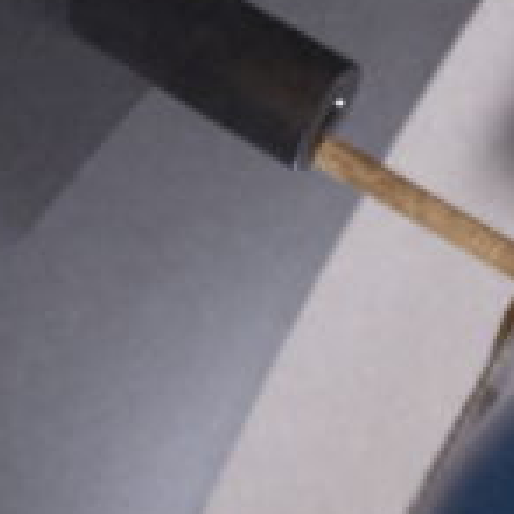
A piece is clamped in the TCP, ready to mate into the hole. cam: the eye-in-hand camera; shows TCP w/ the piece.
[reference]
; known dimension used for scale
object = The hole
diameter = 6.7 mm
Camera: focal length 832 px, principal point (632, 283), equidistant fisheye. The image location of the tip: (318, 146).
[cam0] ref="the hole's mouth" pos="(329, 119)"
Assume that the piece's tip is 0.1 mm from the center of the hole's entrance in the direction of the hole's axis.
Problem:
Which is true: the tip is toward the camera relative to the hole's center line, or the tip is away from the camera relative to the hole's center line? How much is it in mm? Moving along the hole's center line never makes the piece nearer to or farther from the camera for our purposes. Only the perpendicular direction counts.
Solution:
Can't tell exactly from this view: somewhere between 5 mm toward and 7 mm away. A closer look or another angle would help.
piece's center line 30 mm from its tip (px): (471, 236)
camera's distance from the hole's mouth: 14.0 cm
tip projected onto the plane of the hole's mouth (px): (317, 146)
